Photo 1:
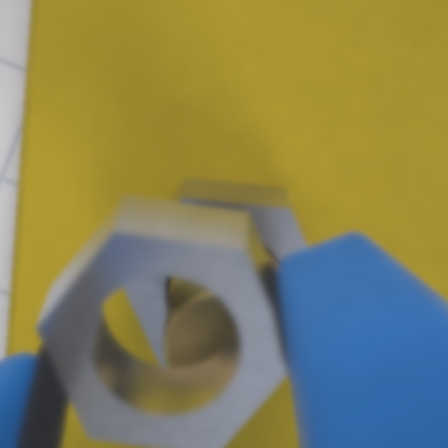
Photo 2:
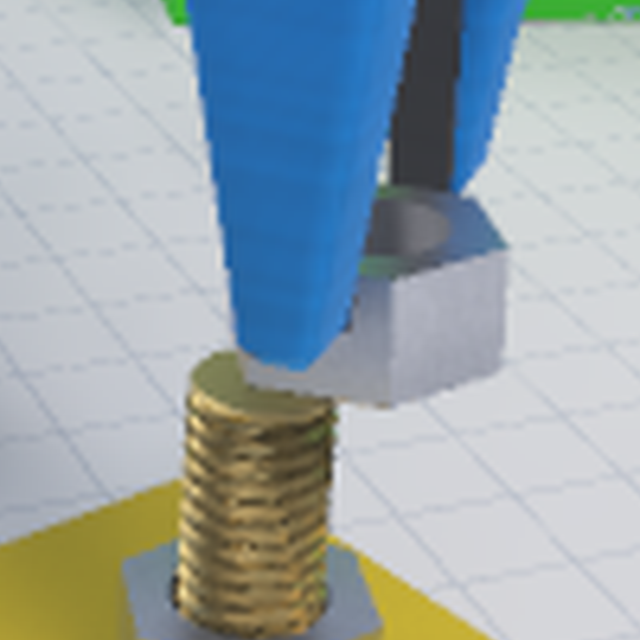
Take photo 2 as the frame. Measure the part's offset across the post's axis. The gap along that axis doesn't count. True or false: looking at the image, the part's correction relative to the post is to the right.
False
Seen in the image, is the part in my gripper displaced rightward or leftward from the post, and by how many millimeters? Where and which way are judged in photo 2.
Rightward, 6 mm
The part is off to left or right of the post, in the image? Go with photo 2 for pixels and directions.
Right
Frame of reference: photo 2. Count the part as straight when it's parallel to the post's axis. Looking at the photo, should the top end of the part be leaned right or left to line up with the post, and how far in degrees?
Right, 3°
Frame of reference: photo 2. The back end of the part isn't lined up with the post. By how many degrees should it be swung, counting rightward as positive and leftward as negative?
+3°
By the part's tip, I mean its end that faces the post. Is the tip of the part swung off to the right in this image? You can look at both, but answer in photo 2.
Yes.
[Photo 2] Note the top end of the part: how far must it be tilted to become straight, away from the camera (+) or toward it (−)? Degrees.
-5°
